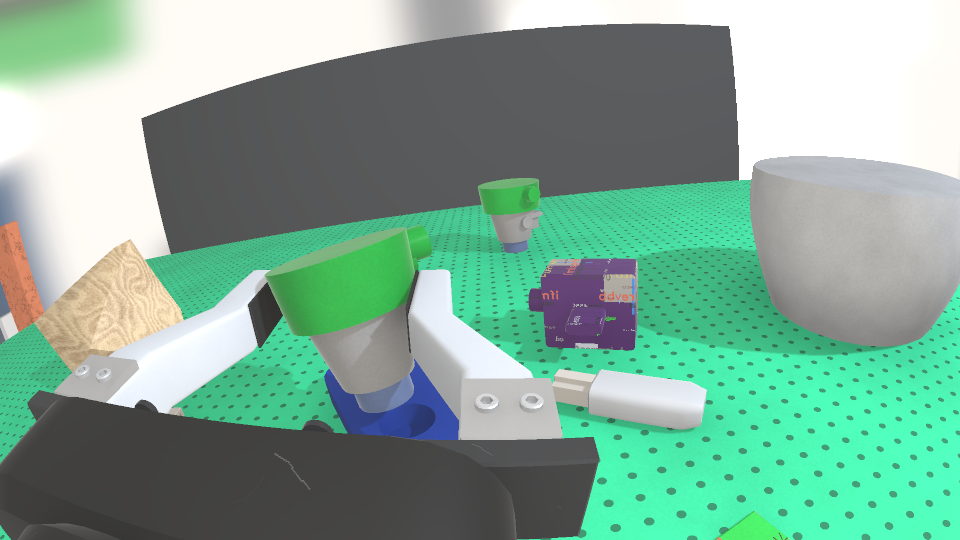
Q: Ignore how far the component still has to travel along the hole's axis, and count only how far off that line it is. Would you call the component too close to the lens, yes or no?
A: No

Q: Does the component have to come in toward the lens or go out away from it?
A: in

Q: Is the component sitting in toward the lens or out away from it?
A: out

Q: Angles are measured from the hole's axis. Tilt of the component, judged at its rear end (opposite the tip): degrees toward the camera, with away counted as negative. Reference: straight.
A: -8°

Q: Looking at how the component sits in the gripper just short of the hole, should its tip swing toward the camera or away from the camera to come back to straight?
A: Its tip should swing 8° away from the camera.

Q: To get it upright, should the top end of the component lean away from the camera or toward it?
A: toward

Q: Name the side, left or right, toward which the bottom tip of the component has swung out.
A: right

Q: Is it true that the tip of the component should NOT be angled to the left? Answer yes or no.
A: no

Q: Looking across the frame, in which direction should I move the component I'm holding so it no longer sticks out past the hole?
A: To the right.

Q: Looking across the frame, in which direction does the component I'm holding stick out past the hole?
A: To the left.

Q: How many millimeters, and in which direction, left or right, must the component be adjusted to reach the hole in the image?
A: 4.4 mm, right
